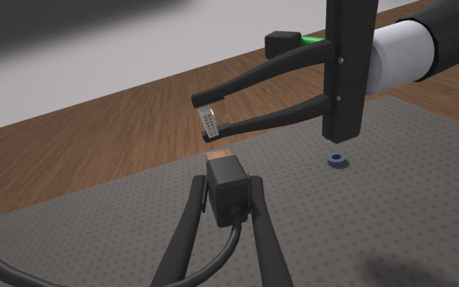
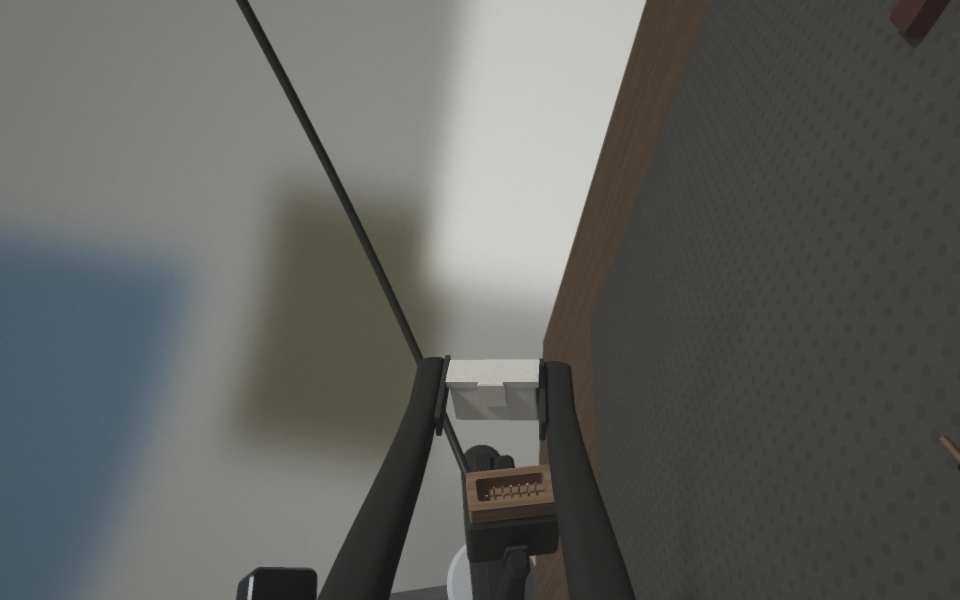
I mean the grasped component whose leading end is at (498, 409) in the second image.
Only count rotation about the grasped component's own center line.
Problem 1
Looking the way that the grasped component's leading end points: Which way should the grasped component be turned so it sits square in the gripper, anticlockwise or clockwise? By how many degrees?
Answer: Anticlockwise, 3 deg
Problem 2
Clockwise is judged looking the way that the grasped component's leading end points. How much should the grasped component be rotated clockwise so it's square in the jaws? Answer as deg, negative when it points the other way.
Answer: -3
